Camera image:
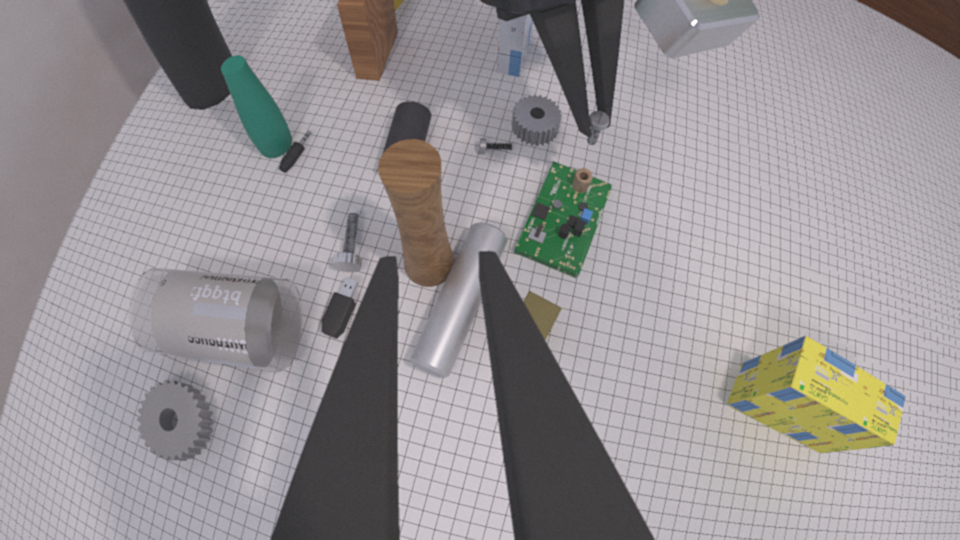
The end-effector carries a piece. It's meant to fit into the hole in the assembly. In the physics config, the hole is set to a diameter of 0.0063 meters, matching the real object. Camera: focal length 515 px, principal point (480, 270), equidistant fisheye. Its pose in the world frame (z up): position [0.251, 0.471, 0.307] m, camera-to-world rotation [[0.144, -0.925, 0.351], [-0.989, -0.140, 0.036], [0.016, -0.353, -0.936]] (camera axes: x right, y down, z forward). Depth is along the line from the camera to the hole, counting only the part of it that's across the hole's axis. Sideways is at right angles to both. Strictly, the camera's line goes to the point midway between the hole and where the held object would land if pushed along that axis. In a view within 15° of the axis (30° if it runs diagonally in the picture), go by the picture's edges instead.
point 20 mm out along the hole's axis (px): (590, 158)
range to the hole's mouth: 34.2 cm
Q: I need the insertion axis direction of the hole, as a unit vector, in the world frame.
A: [0.00, 0.00, -1.00]
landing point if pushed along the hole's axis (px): (579, 175)
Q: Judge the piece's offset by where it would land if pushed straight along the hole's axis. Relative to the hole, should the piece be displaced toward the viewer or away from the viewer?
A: Away from the viewer
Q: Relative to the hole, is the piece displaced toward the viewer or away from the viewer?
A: Toward the viewer
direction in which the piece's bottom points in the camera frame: [-0.02, 0.35, 0.94]
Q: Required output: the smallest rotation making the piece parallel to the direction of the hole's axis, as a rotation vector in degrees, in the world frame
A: [0, 0, 0]
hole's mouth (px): (584, 175)
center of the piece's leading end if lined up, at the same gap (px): (596, 141)
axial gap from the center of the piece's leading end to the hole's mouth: 38.8 mm
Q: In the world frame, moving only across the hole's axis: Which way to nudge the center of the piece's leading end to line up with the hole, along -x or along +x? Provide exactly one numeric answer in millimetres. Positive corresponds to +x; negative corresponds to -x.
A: 0.6
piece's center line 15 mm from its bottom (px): (596, 126)
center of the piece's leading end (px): (591, 141)
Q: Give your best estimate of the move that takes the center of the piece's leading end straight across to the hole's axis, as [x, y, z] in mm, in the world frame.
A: [0.6, -3.1, 0.0]
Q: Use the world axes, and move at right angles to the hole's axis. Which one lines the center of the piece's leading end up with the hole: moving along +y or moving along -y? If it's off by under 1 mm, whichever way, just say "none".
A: -y
